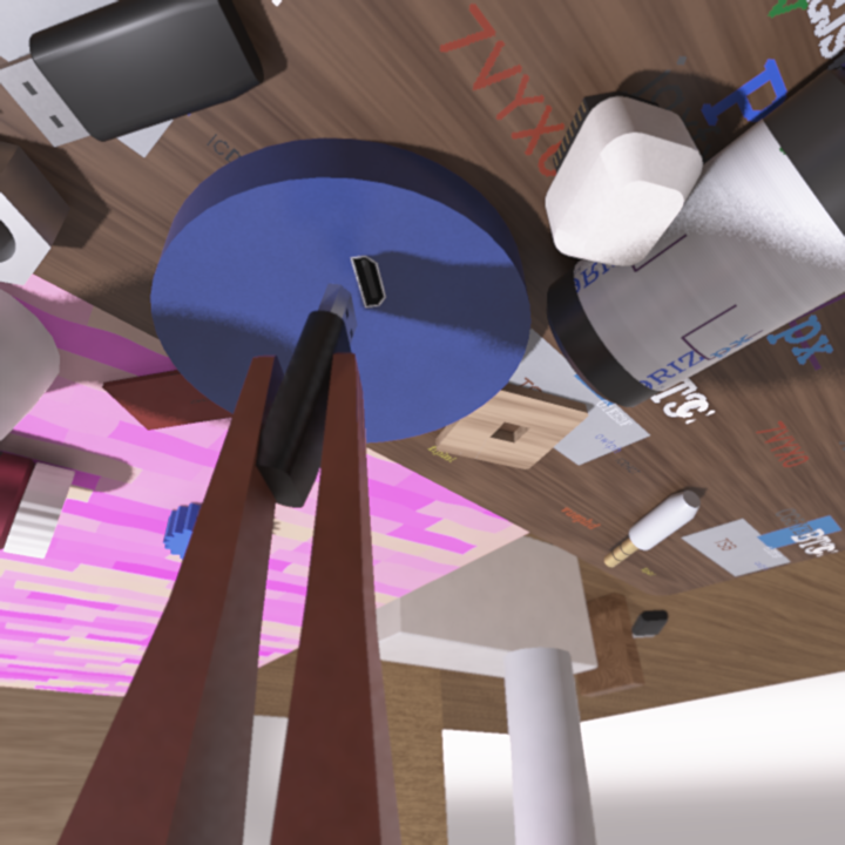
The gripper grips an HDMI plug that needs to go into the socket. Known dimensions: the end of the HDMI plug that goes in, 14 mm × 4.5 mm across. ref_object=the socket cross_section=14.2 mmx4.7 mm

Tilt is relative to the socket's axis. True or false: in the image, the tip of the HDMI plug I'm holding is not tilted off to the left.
True

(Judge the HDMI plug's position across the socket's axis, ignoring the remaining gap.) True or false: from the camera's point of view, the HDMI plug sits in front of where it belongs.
True

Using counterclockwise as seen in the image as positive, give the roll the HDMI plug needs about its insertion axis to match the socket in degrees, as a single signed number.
6

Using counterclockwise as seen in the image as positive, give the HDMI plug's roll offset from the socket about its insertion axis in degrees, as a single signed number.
-6

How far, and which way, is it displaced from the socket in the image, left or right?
5.3 mm left

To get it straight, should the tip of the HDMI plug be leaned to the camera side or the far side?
Lean it 5° to the far side.
